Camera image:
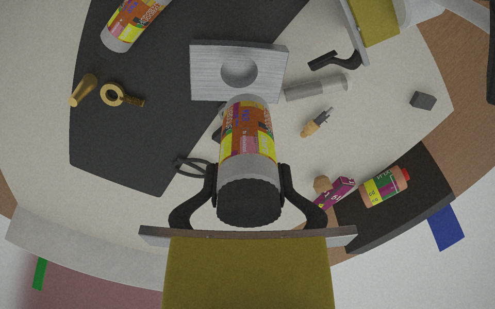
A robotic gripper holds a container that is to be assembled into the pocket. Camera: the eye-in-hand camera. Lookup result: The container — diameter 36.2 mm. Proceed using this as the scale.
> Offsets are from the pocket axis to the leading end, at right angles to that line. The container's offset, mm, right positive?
3.1 mm
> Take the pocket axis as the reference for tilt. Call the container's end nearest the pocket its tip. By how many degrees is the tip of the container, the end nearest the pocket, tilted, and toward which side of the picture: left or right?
3° to the right
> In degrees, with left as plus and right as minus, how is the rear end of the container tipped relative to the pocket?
+3°
